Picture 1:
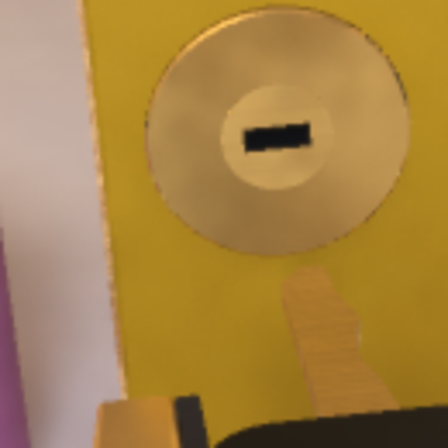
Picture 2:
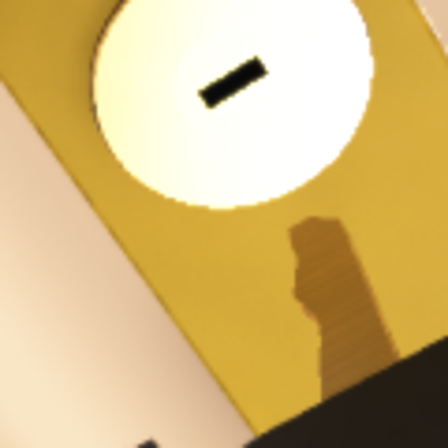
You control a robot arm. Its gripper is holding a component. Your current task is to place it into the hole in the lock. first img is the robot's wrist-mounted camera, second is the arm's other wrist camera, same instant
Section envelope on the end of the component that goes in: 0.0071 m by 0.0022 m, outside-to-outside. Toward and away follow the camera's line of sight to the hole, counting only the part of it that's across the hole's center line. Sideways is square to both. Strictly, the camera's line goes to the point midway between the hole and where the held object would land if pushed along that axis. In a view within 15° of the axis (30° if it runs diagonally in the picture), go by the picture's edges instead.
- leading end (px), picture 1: [313, 275]
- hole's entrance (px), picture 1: [277, 137]
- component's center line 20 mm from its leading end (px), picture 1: [349, 375]
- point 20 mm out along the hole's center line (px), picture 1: [293, 198]
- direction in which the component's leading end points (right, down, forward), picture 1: [0.05, -0.44, 0.90]
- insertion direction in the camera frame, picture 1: [0.10, -0.40, 0.91]
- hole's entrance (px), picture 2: [232, 82]
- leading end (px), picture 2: [304, 232]
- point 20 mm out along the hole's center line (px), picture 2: [269, 157]
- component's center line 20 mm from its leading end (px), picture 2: [343, 341]
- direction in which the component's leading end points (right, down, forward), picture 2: [0.05, -0.44, 0.90]
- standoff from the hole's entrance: 38.4 mm
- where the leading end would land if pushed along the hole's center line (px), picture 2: [228, 75]
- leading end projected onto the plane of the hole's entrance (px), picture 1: [277, 145]
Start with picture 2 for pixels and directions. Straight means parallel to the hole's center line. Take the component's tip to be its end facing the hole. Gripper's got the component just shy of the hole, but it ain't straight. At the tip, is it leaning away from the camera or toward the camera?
Away
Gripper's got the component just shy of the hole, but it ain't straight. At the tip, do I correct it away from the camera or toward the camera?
Toward
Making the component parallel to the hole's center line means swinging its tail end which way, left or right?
right
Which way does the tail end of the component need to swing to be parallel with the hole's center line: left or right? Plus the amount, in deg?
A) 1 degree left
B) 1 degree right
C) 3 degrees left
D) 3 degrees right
D
